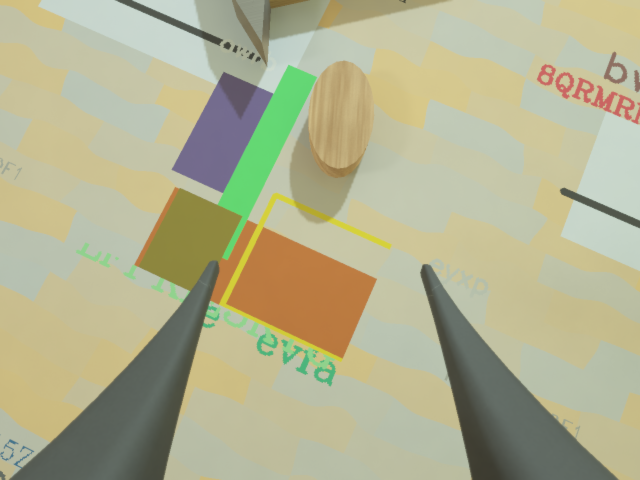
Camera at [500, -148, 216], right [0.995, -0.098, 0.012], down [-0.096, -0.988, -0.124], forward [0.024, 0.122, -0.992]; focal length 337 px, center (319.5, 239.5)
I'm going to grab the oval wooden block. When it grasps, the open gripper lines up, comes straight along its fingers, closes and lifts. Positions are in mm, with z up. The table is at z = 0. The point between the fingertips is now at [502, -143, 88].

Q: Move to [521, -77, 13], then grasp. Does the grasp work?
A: No

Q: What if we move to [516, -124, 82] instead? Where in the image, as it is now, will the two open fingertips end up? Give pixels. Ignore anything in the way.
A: [254, 215] and [444, 219]

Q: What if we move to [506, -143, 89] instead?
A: [228, 264] and [432, 267]

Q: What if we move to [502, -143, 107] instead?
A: [201, 262] and [439, 266]

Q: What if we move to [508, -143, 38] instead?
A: [256, 268] and [402, 271]

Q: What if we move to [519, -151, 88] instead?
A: [265, 282] and [469, 285]

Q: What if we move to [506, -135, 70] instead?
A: [239, 249] and [416, 252]
